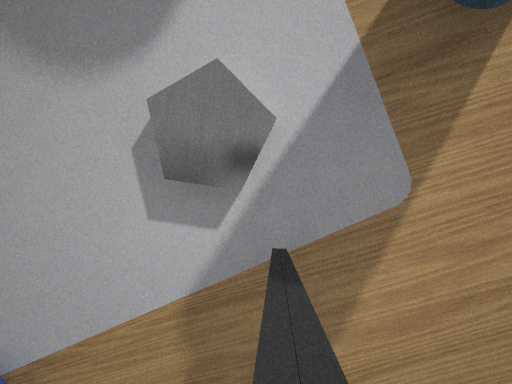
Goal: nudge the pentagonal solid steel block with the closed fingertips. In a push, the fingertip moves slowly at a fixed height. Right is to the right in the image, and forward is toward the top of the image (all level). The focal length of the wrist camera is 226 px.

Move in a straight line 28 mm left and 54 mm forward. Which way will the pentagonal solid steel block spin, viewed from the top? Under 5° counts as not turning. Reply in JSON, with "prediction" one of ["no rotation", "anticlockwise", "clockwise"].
{"prediction": "no rotation"}

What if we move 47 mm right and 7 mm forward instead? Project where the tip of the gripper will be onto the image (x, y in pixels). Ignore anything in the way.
[367, 246]
